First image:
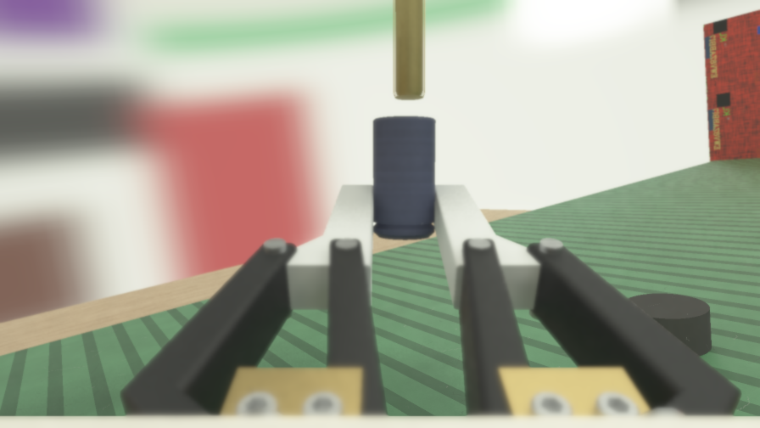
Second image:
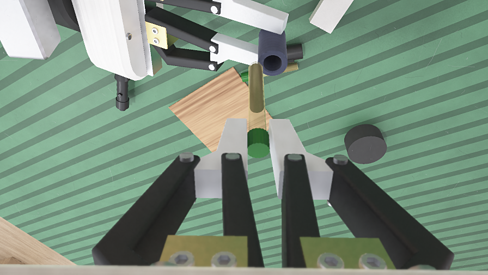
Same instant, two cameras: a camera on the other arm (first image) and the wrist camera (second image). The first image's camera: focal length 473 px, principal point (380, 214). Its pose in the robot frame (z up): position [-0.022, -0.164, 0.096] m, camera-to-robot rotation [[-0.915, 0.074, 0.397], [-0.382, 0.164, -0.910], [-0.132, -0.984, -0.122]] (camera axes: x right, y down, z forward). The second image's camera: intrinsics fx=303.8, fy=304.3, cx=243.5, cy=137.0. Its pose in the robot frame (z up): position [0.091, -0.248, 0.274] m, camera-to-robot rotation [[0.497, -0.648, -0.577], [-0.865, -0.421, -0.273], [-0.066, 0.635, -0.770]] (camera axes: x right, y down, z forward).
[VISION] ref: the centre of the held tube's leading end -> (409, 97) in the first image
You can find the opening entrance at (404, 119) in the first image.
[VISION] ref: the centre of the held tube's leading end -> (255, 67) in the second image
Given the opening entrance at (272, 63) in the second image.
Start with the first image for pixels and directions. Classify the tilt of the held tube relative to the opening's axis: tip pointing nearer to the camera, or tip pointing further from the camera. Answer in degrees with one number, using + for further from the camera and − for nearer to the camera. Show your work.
Tip at (409, 97)
20 mm back along its center line: (409, 20)
If it were straight, that would be at (409, 19)
The difference has a component of 1.0 px further from the camera
At about 1.21 px/mm, that's 1.0 / 1.21 = 0.8 mm
Its tail end leans asin(0.8 / 20) = 2° that way, so its tip points nearer to the camera
Answer: -2
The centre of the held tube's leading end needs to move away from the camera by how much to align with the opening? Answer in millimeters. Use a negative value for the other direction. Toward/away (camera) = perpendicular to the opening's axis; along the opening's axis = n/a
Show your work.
The first image: tip at (409, 97), opening at (404, 119)
The second image: tip at (255, 67), opening at (272, 63)
Let g be the gap along the axis, d the offset away from the first image's camera, and s the offset to the right in the first image
s ≈ 1.3 mm
In the first image it looks 5.6 mm out along the axis: 0.99 g - 0.1 d = 5.6
In the second image it looks -9.9 mm across the axis (right is positive): 0.97 d - 0.25 s = -9.9
Solving: g = 4.7 mm, d = -9.9 mm
Answer: 9.9
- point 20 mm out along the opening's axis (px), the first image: (404, 47)
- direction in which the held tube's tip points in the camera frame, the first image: [0.00, 1.00, 0.05]
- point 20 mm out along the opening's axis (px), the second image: (273, 84)
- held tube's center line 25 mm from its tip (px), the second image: (256, 94)
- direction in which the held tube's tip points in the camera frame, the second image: [0.01, -0.74, 0.68]
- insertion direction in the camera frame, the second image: [0.05, -0.73, 0.68]
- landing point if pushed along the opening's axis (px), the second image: (255, 62)
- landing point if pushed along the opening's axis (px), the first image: (409, 115)
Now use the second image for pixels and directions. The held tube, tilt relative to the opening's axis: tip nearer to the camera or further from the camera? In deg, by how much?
0°
